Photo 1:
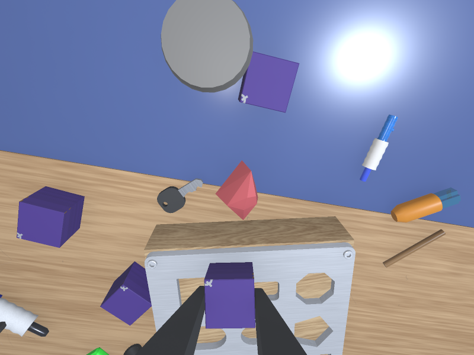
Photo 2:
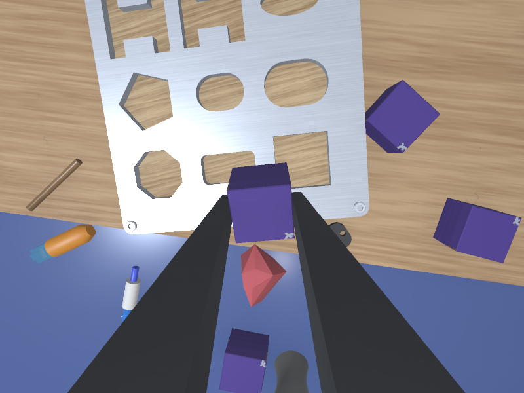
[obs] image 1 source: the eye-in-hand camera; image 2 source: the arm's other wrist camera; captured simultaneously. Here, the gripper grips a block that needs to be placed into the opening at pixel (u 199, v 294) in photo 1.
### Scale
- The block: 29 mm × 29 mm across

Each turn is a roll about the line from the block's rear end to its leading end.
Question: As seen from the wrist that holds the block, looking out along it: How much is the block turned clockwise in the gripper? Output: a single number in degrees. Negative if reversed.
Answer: -3
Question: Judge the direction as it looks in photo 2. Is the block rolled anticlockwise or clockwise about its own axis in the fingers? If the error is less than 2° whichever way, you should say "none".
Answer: anticlockwise
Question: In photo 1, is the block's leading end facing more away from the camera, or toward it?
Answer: away
